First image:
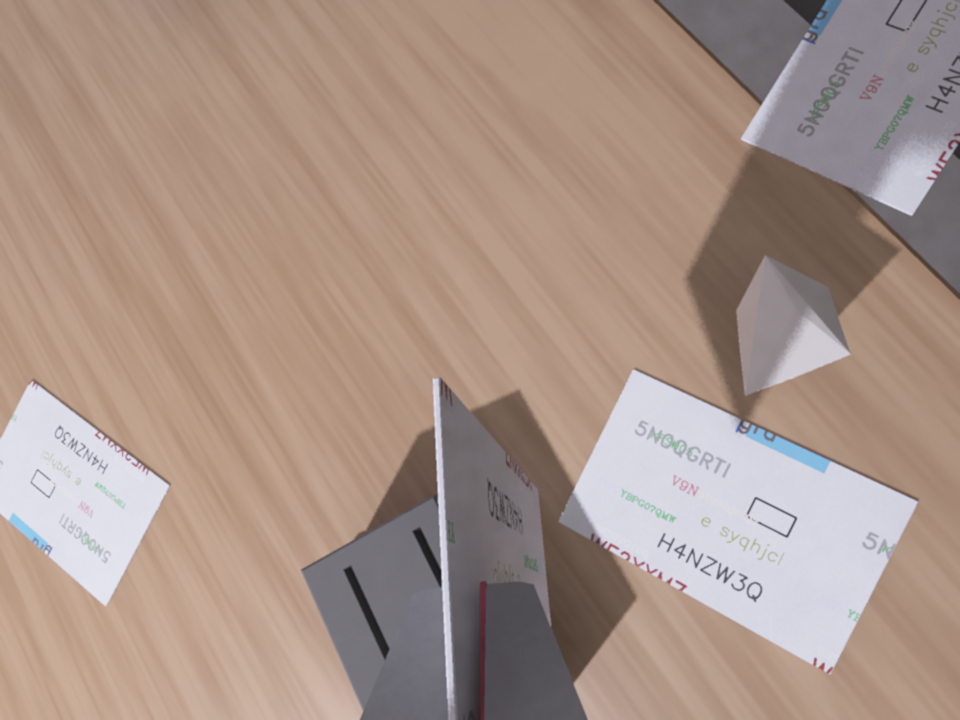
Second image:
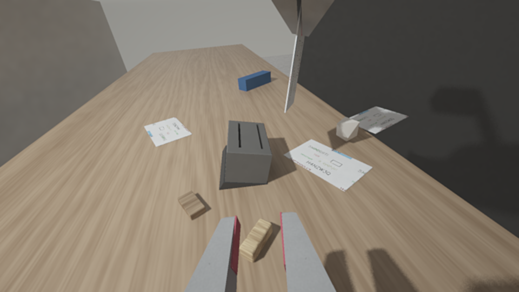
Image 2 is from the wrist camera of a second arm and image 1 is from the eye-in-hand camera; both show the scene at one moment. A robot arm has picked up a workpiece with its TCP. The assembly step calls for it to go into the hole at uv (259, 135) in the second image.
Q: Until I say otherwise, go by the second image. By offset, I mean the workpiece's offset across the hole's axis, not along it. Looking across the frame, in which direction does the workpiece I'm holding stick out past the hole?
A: To the right.
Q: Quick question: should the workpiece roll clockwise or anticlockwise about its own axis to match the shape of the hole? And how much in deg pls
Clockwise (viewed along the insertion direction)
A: 23.4 degrees anticlockwise
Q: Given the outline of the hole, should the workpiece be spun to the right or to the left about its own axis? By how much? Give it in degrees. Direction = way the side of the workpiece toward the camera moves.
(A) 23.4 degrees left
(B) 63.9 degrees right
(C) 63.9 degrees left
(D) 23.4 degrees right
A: D
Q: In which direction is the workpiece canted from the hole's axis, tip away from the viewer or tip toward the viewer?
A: toward
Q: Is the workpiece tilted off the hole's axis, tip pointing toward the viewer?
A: yes
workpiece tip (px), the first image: [547, 613]
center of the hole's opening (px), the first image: [461, 621]
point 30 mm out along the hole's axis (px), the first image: [442, 640]
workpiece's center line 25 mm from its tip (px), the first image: [531, 615]
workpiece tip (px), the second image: [289, 107]
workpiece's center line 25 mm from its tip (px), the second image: [293, 81]
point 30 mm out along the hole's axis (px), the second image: [263, 110]
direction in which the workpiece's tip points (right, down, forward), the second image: [-0.10, 0.91, 0.39]
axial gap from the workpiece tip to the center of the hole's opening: 38 mm
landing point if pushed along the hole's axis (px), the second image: [282, 139]
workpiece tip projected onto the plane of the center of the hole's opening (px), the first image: [552, 594]
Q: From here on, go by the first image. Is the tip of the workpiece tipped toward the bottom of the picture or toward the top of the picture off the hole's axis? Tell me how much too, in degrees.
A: 6.7 degrees down
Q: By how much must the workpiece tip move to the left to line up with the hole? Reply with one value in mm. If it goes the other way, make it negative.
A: 25
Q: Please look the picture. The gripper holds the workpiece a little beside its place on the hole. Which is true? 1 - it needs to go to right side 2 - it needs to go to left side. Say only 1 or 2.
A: 2
